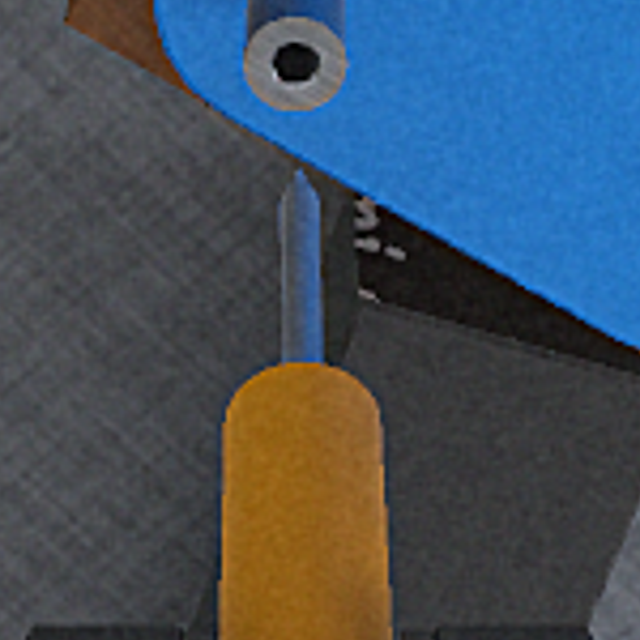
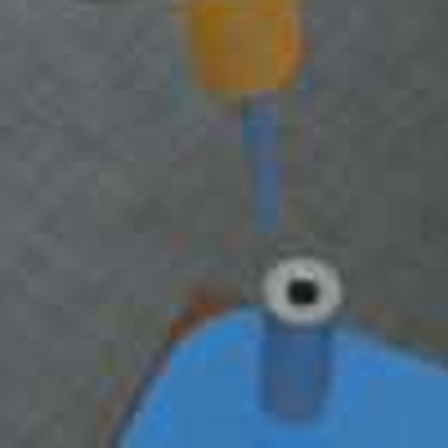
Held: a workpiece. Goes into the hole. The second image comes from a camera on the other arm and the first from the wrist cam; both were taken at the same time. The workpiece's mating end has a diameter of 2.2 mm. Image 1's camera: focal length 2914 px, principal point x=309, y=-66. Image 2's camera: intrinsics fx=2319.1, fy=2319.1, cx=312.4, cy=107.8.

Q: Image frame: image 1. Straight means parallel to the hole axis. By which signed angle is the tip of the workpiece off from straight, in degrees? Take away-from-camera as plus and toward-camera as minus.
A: -7°

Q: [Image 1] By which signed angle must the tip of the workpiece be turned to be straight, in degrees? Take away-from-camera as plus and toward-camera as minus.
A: +7°

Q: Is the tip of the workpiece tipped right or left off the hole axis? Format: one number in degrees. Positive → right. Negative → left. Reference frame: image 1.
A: -1

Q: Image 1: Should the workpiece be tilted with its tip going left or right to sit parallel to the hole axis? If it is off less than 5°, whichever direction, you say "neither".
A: neither

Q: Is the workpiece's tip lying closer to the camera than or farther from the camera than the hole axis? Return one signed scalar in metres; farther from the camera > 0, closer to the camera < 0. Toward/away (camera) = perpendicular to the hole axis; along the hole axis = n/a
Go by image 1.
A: 0.0029

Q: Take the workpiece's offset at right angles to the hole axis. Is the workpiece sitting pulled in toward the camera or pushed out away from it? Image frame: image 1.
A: Pushed out away from the camera, 2.9 mm.
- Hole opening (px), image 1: x=295, y=64
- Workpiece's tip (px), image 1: x=299, y=171
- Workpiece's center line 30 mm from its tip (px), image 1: x=303, y=496
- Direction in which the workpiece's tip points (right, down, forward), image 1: [-0.01, -0.46, 0.89]
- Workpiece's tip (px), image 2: x=272, y=235
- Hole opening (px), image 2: x=302, y=290
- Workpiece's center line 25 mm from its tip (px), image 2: x=243, y=44
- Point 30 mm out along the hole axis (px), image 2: x=322, y=65
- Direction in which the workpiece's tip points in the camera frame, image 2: [0.07, 0.58, 0.81]
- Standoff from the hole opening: 0.0090 m
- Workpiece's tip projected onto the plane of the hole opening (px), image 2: x=268, y=297
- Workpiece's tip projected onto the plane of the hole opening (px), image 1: x=299, y=108

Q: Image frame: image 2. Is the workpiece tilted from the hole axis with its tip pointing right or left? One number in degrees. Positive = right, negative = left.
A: 7

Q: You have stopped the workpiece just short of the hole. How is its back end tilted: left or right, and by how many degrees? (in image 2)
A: Left, 7°
